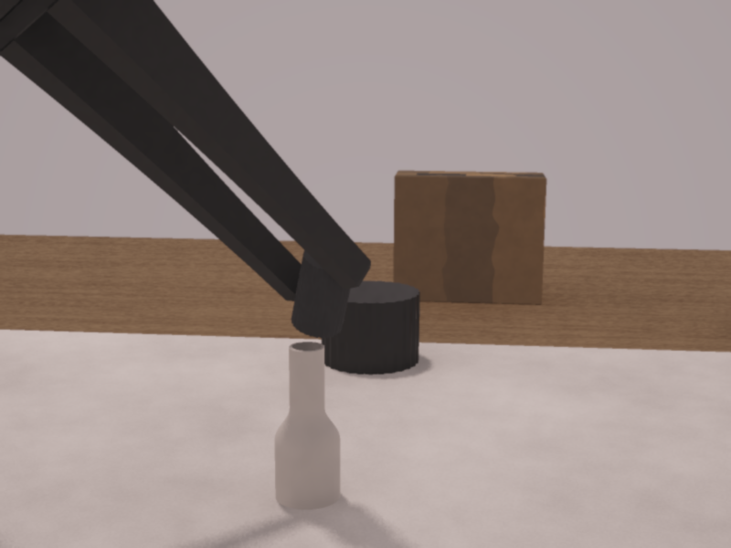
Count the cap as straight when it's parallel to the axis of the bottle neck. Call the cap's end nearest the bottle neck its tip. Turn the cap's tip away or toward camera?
toward
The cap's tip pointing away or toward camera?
away
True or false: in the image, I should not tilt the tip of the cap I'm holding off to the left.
True
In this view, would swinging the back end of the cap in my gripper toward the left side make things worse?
No
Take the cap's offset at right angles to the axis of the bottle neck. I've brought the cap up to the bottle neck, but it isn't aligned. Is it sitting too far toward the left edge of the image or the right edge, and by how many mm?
The right edge, 3.1 mm
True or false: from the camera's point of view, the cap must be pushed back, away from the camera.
False
